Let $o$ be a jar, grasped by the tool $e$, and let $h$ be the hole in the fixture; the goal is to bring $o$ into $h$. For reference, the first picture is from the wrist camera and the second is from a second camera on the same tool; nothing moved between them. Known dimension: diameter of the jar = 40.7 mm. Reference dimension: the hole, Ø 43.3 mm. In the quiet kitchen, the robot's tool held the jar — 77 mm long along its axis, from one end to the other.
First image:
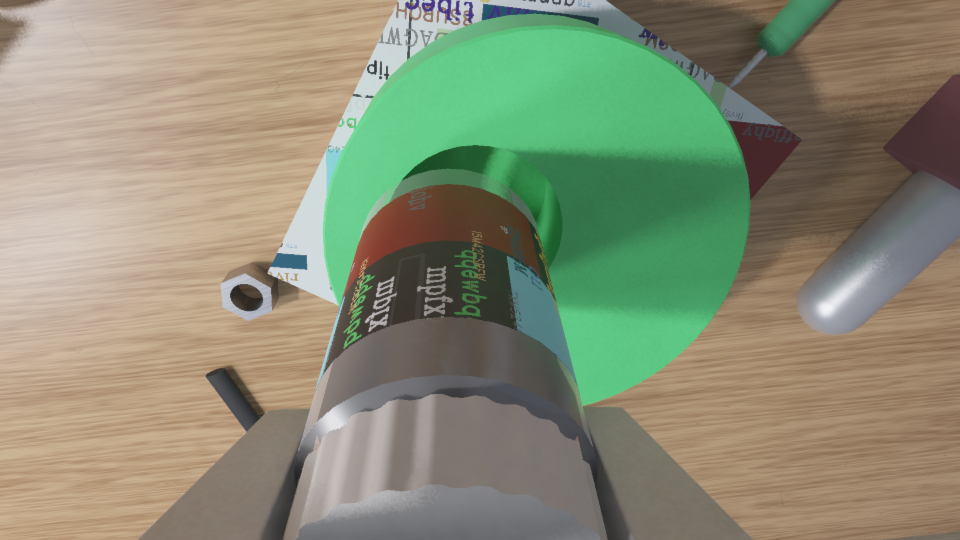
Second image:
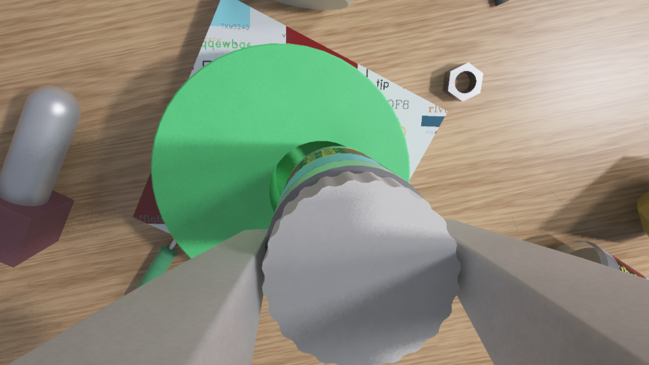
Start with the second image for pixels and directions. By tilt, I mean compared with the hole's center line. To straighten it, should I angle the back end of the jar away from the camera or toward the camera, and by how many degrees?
Away from the camera, 4 degrees
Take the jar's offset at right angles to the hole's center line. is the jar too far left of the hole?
no
